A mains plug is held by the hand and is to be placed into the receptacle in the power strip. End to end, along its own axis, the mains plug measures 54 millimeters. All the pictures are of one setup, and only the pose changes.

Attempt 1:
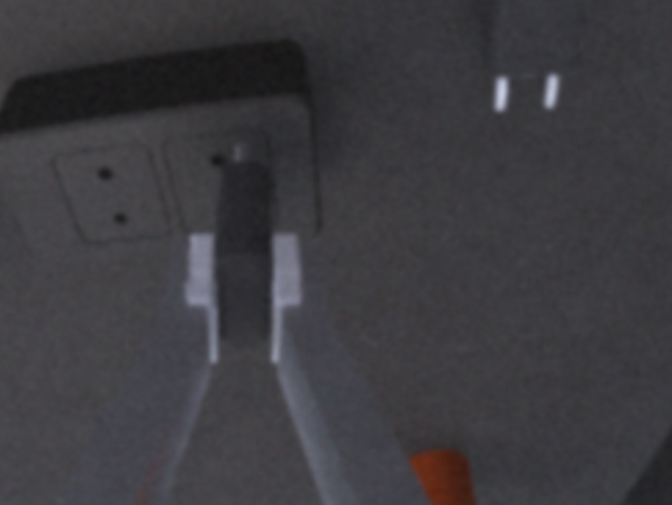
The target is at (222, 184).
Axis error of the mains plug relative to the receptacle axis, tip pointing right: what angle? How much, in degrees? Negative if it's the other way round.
1

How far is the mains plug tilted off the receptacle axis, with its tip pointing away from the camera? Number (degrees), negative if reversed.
2

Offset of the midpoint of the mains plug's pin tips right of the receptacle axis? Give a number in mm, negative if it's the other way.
6.5

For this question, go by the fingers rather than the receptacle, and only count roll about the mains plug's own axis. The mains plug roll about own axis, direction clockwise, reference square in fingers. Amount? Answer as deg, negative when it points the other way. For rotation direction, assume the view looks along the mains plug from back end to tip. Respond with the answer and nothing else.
0

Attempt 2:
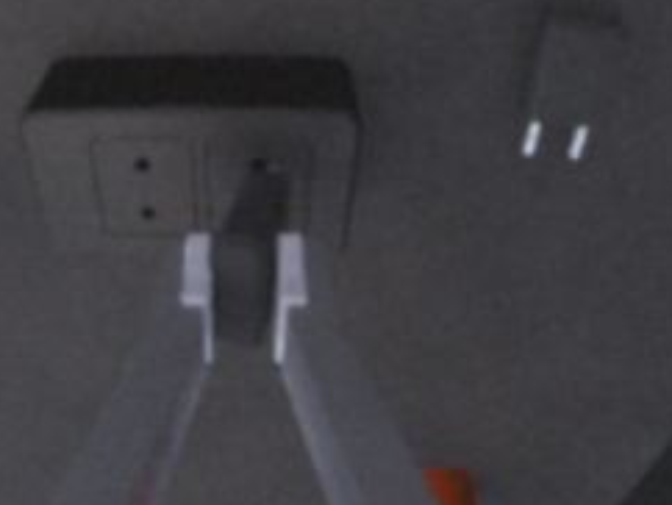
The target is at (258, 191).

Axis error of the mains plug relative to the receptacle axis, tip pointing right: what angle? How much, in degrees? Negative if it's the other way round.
10

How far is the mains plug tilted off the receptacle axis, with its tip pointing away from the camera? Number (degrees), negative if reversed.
12

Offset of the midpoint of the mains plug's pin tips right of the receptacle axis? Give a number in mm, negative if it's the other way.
5.0

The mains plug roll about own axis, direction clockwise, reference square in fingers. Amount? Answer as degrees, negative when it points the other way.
1

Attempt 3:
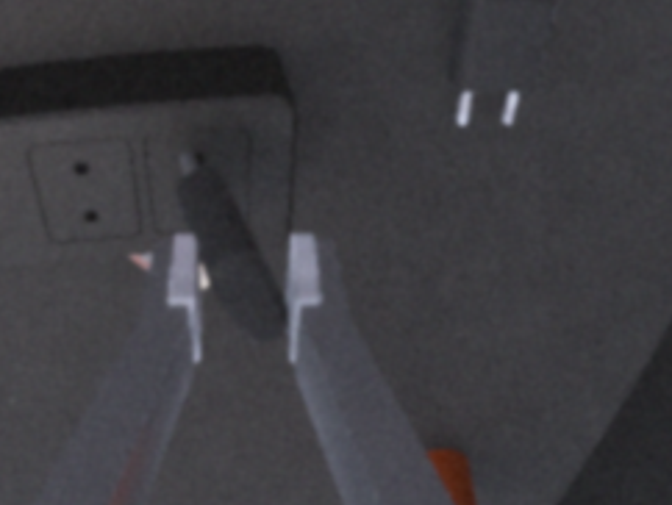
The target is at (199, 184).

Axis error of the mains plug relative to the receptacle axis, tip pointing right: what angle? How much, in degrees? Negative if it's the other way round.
-11

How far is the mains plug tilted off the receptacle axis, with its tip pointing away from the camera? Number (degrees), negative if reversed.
2

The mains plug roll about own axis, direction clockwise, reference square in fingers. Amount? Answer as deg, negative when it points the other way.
-21

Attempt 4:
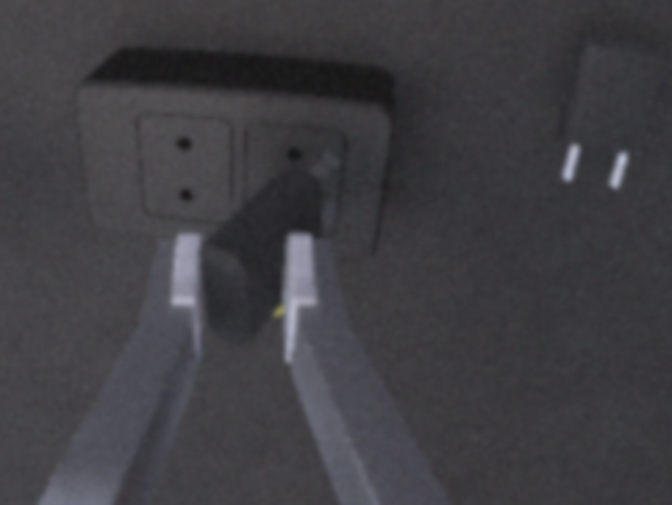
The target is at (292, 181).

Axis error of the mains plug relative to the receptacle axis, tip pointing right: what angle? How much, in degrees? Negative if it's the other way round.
23

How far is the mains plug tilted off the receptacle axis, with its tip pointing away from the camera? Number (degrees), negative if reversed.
-13

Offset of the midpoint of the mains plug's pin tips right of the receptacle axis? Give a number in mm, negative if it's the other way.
11.5

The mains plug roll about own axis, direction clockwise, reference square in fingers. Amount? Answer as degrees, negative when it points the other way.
-4

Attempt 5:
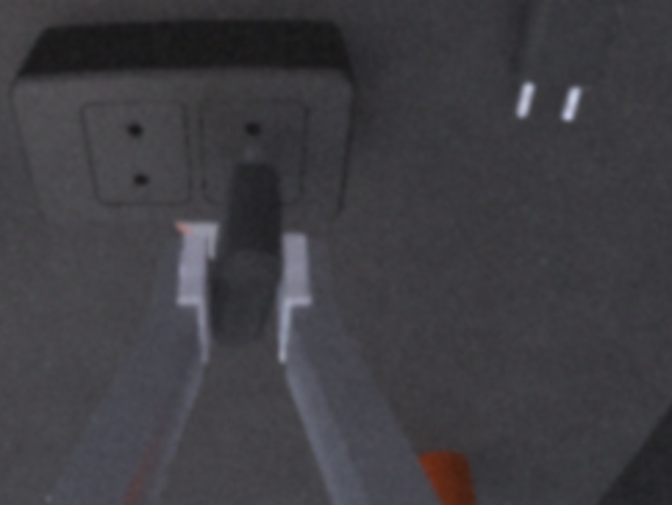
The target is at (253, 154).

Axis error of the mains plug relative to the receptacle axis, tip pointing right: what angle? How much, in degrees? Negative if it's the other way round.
1

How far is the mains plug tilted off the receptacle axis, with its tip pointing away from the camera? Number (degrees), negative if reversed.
2

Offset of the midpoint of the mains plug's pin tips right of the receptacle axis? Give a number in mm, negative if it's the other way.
-1.9

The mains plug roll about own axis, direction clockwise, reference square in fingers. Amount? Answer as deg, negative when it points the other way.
11

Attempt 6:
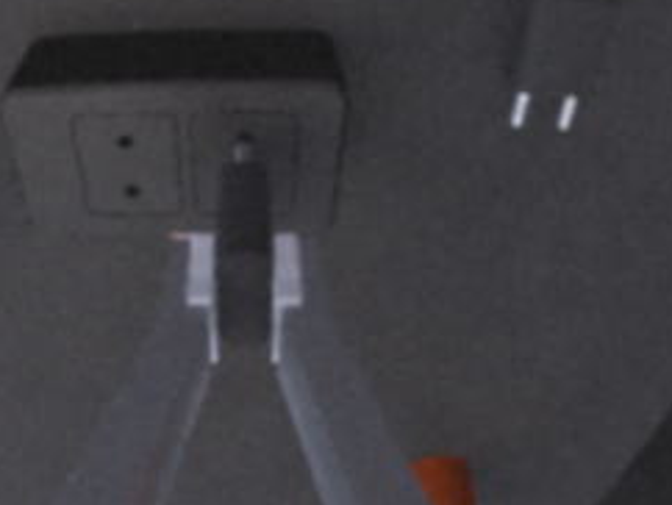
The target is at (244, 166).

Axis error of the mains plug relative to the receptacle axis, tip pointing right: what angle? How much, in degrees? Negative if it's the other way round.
0

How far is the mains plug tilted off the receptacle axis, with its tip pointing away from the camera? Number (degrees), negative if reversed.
0

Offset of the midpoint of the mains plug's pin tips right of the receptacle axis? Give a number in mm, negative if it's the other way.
0.0

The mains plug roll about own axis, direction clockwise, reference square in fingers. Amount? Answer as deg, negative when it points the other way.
0

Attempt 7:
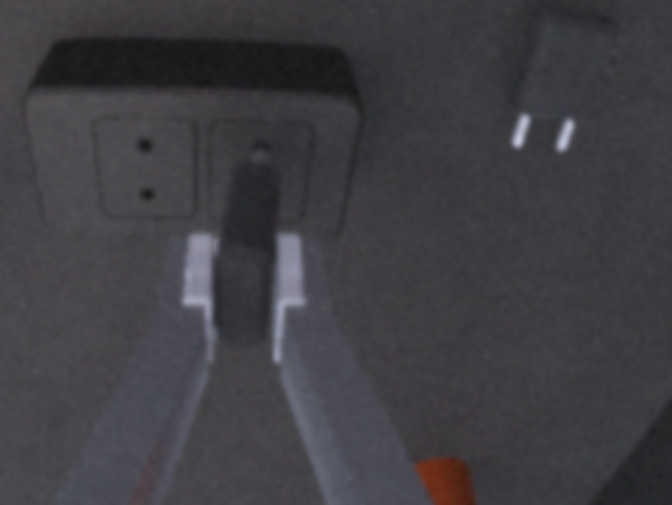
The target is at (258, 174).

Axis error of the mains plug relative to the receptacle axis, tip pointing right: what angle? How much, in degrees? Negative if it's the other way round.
6

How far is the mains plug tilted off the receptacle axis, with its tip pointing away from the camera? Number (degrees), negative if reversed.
3

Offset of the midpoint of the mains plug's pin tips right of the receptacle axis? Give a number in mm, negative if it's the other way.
0.0

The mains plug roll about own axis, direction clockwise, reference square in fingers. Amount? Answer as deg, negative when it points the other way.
2

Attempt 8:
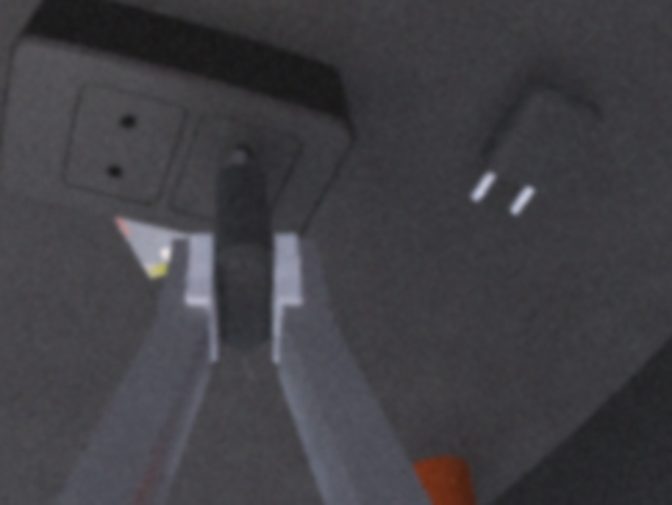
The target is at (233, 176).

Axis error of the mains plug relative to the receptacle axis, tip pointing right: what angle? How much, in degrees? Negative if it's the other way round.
-2

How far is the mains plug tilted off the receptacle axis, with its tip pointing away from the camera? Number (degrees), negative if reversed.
6

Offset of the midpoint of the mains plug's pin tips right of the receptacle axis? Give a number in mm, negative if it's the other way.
1.7

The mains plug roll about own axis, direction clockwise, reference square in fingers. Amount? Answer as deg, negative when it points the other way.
0
